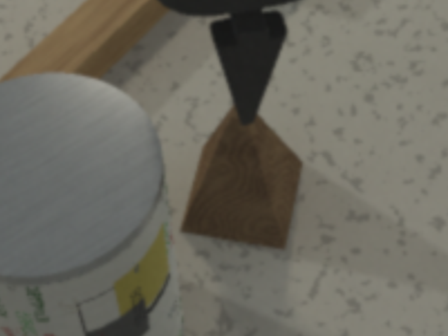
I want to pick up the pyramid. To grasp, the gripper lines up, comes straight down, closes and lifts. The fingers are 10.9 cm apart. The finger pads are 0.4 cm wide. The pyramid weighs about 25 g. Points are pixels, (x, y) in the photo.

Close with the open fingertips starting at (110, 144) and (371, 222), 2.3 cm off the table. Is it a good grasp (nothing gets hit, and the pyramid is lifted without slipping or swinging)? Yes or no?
Yes
